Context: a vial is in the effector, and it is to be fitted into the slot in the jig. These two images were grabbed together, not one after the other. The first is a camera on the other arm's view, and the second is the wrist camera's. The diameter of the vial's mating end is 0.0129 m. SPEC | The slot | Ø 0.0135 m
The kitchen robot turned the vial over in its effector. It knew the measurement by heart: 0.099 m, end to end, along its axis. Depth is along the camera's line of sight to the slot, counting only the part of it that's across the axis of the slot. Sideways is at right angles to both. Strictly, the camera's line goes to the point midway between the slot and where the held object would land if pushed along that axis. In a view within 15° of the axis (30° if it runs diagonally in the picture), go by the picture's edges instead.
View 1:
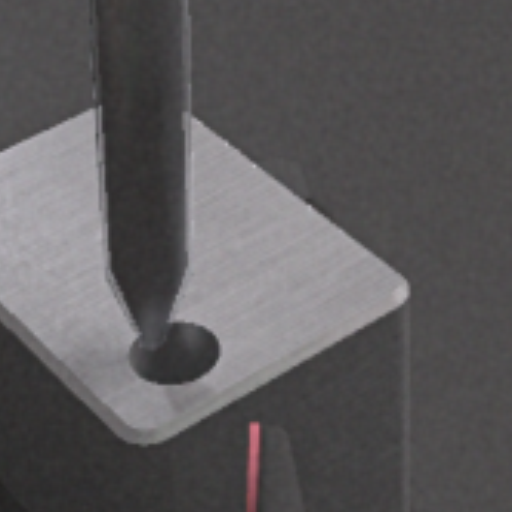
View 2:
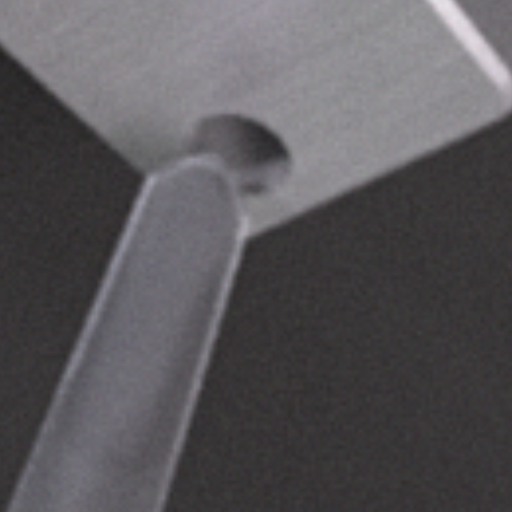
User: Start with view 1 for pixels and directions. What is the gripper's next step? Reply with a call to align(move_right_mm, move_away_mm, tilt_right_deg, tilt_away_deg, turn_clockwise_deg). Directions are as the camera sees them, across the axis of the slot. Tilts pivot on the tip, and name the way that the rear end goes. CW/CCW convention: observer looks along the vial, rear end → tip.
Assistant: align(3.1, -0.3, -5, -13, 0)
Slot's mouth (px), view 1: (174, 352)
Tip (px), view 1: (151, 343)
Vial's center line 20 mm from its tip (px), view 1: (146, 215)
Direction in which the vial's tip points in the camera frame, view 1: [-0.01, 0.84, 0.54]
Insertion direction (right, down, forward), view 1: [0.05, 0.68, 0.73]
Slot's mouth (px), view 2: (239, 155)
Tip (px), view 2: (211, 164)
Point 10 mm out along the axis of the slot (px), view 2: (223, 211)
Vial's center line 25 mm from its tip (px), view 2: (173, 272)
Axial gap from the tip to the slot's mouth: 2.0 mm
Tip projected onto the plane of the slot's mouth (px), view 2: (215, 153)
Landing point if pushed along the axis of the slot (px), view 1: (153, 354)
